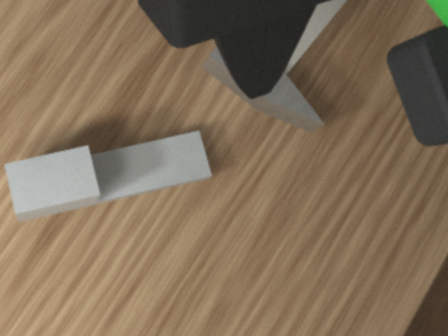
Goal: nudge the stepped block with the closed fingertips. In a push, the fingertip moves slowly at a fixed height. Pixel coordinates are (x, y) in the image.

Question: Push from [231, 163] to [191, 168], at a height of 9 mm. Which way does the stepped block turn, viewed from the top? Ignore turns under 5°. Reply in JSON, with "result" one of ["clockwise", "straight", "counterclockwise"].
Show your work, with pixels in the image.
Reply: In the image, it goes mostly left.
The center of mass is at [81, 179].
The push's line passes through the center of mass.
Pushing left, through the center of mass, slides it with almost no turn.
Answer: {"result": "straight"}
